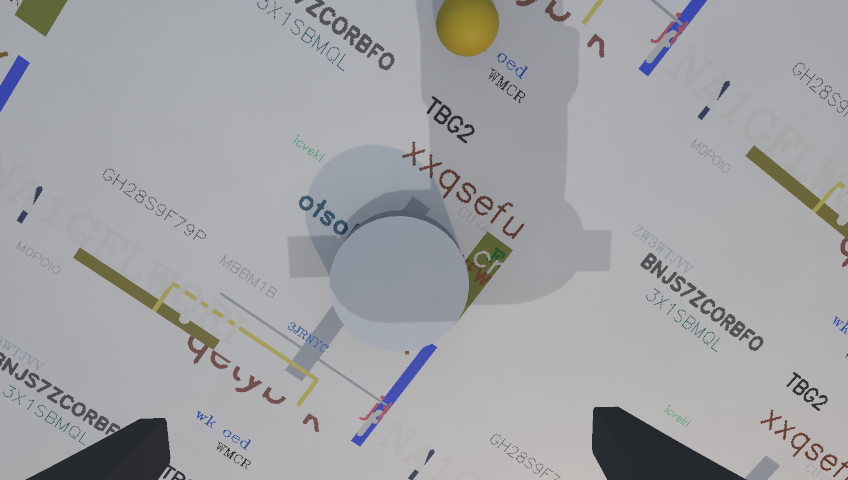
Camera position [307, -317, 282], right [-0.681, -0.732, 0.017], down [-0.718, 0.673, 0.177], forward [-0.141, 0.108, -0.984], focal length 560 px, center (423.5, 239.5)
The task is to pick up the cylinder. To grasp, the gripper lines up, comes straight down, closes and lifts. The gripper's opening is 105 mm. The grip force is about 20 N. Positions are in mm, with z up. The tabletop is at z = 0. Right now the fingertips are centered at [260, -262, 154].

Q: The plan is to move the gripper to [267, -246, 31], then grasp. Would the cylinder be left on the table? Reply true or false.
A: true

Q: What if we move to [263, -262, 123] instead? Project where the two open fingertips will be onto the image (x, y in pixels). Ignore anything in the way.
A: [205, 377] and [553, 369]

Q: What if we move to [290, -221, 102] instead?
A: [87, 374] and [397, 367]

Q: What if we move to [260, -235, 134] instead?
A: [134, 462] and [498, 453]

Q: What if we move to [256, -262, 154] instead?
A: [180, 449] and [602, 438]

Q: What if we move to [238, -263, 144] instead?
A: [249, 474] and [636, 464]
